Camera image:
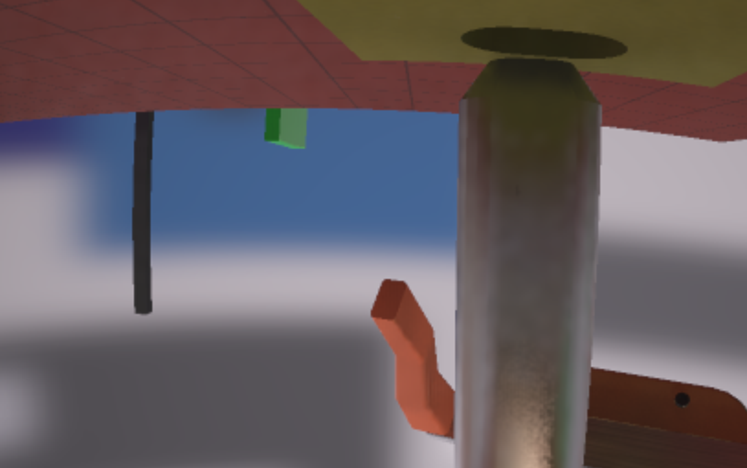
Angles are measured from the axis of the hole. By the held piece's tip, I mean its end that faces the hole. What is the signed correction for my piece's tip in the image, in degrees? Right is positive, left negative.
2°
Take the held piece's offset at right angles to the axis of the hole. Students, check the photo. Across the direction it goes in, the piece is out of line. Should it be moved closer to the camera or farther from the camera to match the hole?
Closer
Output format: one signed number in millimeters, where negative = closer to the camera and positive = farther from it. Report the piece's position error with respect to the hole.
3.6
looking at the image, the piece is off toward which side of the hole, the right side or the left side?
the left side
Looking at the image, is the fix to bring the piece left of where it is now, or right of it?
The fix is to bring it right.
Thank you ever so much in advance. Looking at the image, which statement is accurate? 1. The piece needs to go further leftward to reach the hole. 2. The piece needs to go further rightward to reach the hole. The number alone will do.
2
